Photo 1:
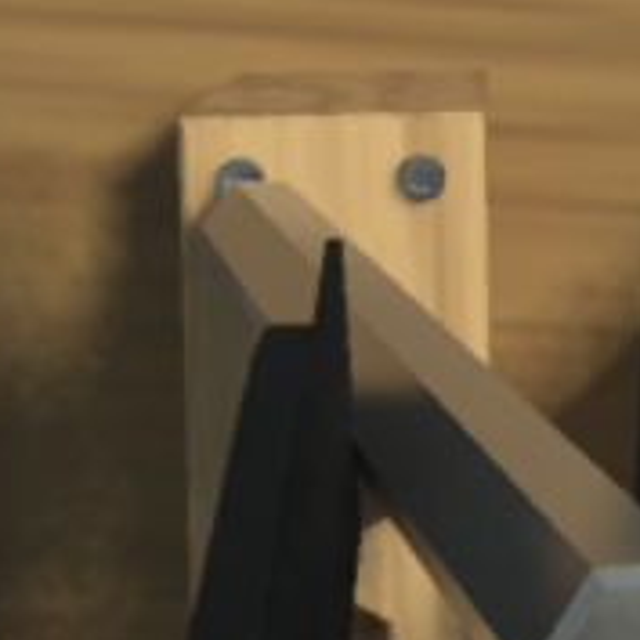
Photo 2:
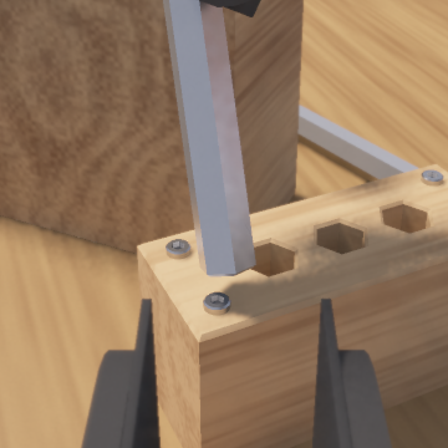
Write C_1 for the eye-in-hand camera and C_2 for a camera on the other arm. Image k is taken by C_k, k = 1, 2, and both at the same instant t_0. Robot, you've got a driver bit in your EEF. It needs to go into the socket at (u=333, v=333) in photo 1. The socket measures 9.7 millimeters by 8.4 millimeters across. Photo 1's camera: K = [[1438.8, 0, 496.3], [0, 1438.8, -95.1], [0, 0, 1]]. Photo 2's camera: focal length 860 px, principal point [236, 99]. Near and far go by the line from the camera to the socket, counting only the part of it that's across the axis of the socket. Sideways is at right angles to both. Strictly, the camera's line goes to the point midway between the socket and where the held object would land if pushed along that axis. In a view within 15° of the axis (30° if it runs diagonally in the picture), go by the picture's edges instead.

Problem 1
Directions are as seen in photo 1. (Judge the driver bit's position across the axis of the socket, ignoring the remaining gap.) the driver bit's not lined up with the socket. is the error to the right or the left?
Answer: to the left
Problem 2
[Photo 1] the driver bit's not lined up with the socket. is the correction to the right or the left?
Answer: to the right
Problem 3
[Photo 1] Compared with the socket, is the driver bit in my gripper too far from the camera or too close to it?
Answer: It's too close to the camera.
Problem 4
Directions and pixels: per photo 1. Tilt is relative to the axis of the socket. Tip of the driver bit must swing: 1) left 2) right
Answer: 2
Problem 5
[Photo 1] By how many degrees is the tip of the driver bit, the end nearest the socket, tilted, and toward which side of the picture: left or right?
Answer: 19.3° to the left
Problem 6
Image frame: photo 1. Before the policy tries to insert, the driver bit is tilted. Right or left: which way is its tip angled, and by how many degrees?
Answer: Left, 19.3 degrees
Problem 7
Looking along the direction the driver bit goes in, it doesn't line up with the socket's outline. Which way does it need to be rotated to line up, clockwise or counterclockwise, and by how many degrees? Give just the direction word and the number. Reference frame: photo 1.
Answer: clockwise 21.5
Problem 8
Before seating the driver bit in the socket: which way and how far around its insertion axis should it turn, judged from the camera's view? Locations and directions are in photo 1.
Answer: clockwise 21.5°
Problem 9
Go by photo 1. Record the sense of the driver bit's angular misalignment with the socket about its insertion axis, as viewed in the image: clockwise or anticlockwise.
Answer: anticlockwise
